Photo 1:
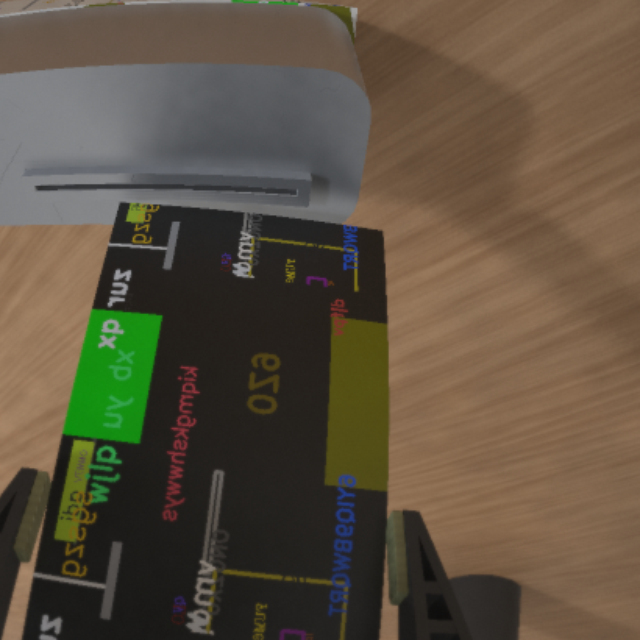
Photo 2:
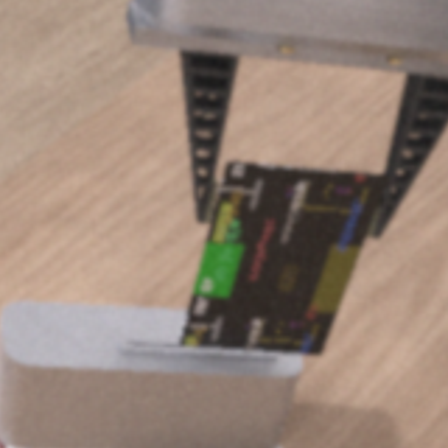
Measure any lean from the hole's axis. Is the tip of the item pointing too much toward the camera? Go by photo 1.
Yes

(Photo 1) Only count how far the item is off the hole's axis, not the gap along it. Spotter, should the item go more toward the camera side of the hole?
Yes

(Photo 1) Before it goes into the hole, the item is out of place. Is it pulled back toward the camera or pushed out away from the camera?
Pushed out

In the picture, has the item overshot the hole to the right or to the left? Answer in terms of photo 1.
It has overshot to the right.

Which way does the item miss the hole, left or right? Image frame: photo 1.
right

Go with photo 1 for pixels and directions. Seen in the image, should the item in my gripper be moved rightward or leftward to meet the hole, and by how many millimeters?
Leftward, 19 mm

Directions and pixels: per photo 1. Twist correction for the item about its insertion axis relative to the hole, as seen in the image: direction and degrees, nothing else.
counterclockwise 3.1°
